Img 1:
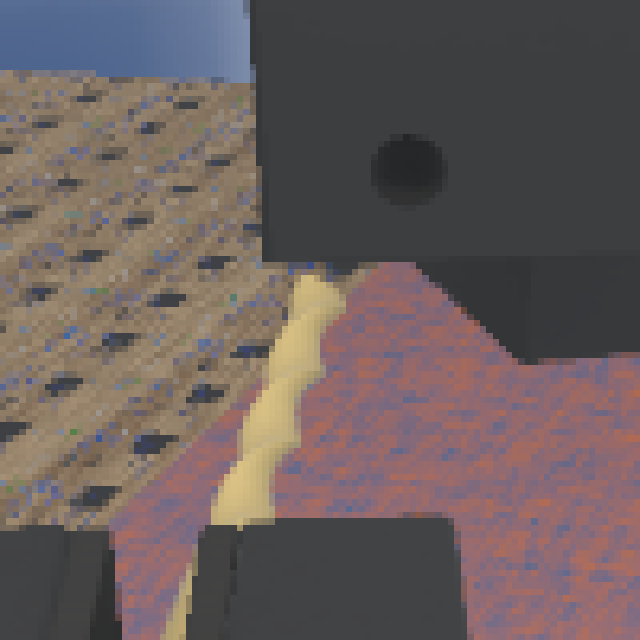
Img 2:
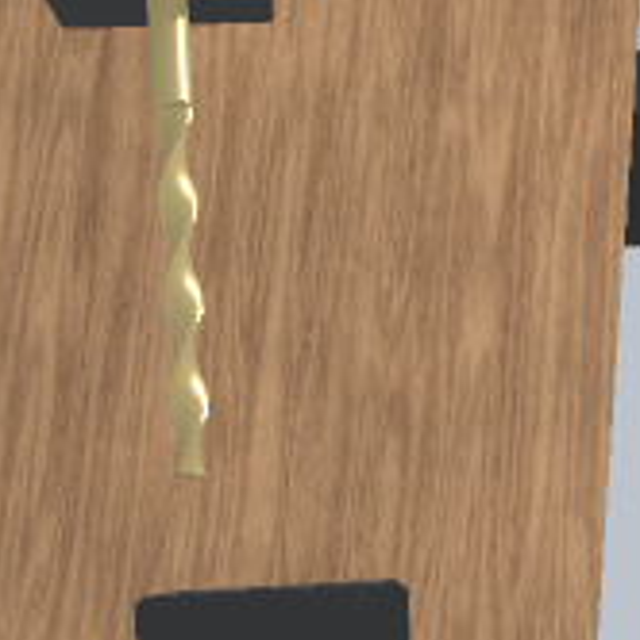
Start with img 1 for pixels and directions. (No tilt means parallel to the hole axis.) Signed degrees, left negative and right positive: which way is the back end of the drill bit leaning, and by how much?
-6°
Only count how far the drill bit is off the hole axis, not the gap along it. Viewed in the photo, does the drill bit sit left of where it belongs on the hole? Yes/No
Yes
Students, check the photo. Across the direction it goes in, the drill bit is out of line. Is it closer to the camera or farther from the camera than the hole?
Farther
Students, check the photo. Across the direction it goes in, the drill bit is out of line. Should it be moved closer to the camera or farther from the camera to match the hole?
Closer
